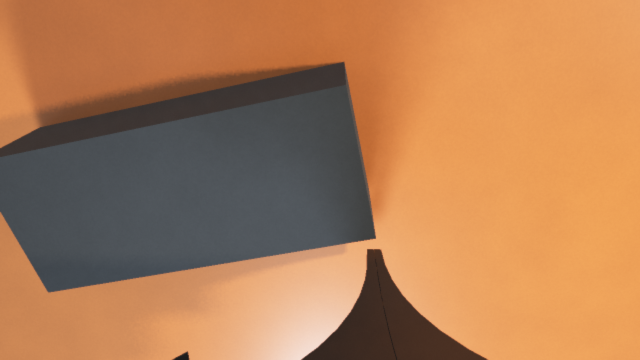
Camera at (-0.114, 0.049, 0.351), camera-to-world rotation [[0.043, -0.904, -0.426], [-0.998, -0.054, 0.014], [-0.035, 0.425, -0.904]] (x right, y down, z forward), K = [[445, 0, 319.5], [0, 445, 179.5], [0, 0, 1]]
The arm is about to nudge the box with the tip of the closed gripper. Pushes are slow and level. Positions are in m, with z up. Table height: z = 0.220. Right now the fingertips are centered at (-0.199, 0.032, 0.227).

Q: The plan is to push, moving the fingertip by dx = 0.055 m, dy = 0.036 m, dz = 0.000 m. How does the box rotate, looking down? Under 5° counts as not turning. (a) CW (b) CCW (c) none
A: b
